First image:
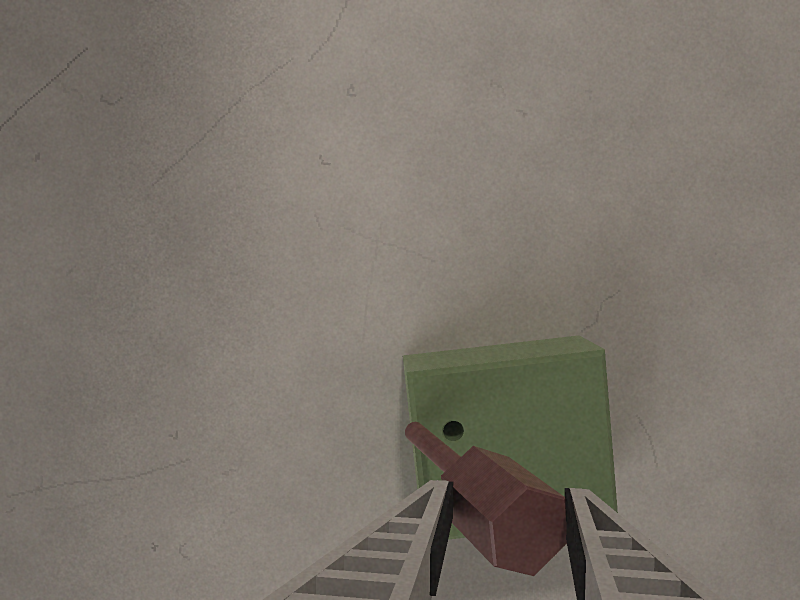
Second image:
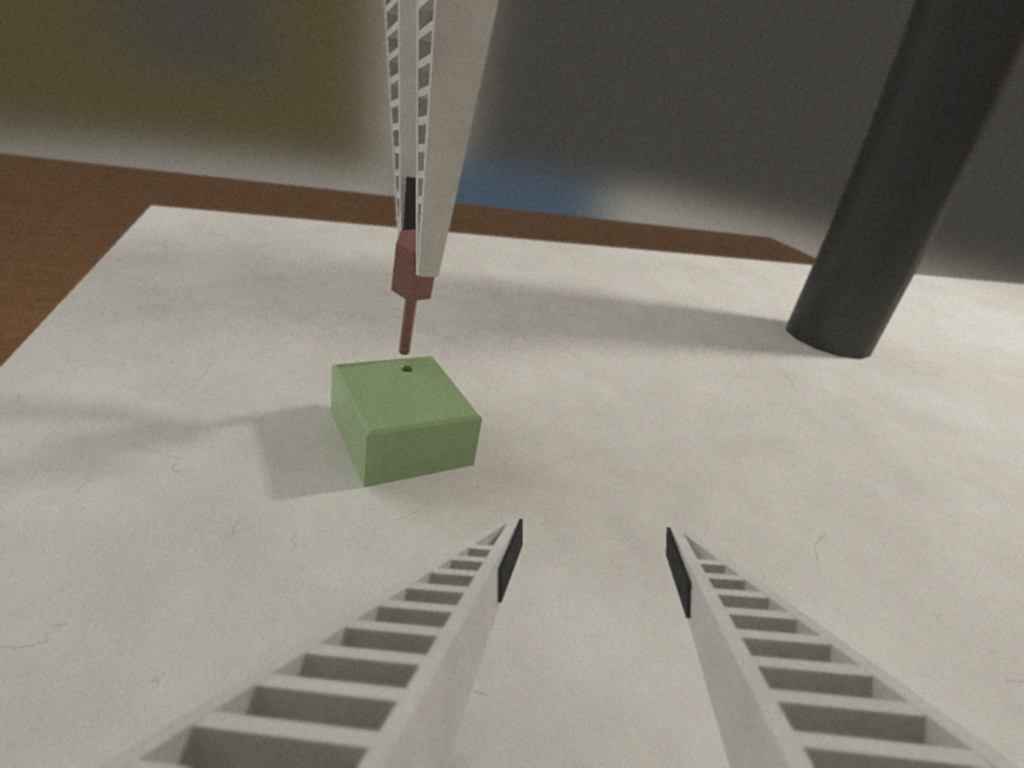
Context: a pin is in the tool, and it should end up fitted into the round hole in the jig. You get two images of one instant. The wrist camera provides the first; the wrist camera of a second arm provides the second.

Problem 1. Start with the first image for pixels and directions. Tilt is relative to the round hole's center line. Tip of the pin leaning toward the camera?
Yes

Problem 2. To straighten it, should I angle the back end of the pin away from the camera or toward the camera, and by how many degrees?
Toward the camera, 7.9 degrees

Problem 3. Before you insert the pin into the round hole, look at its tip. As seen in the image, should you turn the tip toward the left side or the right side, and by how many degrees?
The right side, 16.3 degrees

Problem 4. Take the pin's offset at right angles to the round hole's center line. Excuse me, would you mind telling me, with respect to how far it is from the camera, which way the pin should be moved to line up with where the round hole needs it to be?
Farther from the camera

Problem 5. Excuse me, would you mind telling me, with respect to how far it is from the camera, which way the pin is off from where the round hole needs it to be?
Too near the camera

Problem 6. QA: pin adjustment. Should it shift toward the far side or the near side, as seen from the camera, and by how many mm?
Far side, 4 mm

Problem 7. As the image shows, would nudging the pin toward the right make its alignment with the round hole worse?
No

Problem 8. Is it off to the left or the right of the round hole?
left
